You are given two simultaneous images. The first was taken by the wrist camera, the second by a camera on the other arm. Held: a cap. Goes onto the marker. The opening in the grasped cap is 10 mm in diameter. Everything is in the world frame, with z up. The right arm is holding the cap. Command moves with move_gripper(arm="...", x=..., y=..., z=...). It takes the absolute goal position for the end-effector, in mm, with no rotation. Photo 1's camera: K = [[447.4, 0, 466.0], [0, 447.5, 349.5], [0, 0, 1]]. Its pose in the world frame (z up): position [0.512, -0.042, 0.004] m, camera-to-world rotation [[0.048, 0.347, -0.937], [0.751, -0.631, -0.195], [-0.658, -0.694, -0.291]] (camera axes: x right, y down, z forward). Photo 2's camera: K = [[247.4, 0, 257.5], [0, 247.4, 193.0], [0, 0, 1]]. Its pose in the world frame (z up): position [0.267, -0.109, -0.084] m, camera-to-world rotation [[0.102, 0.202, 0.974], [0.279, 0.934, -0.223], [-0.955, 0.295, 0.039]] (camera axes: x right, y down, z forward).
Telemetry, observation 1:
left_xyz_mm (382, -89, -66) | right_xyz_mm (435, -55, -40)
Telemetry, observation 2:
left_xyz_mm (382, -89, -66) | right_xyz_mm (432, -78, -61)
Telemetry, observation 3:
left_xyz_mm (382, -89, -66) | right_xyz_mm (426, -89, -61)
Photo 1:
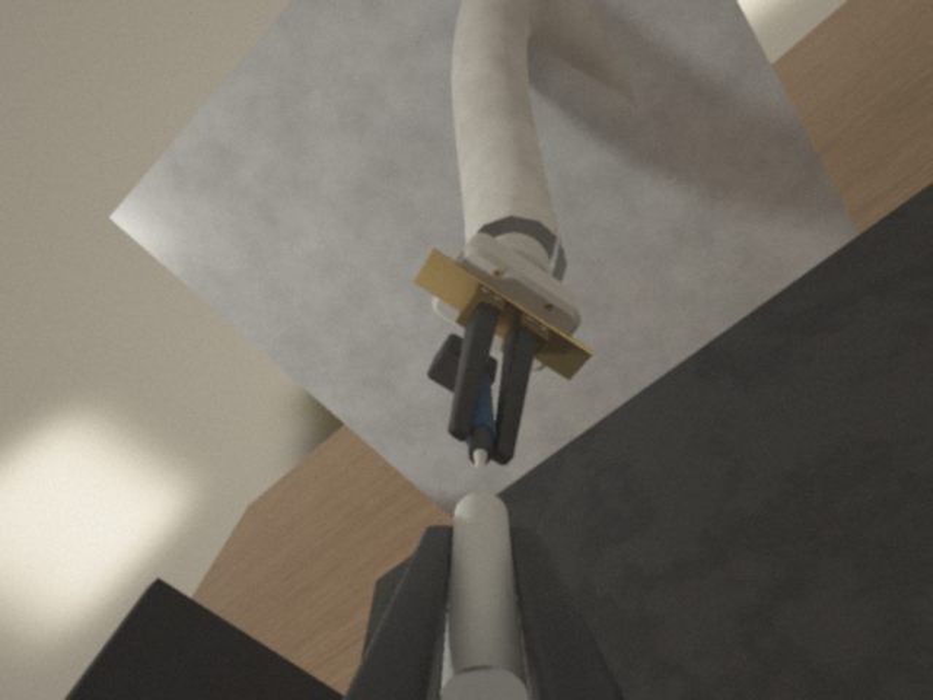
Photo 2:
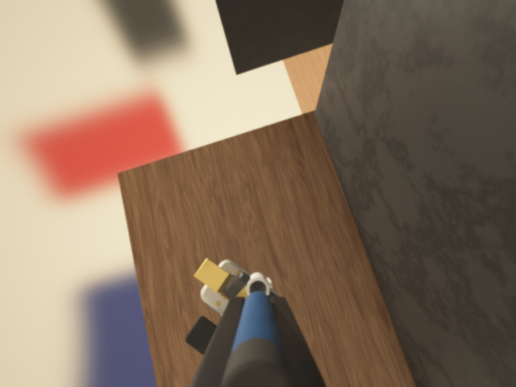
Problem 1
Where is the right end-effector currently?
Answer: (426, -89, -61)
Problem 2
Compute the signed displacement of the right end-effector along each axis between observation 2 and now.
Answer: (-6, -11, 0)
